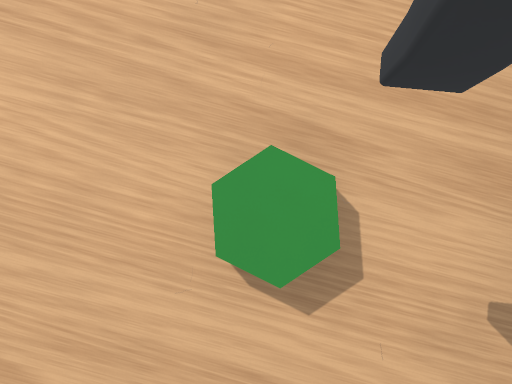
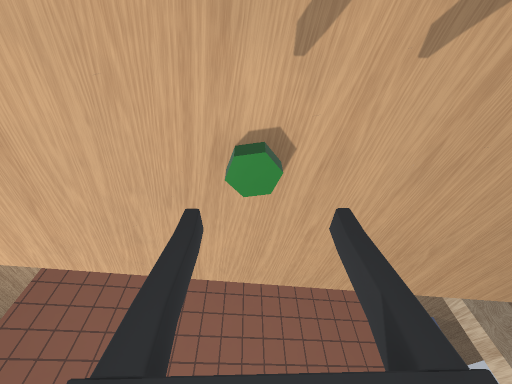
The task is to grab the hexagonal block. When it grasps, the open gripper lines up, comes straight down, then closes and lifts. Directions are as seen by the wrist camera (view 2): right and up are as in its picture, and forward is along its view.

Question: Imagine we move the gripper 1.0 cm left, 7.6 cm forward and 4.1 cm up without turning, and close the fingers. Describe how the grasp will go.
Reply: It's held firmly, and lifts cleanly.
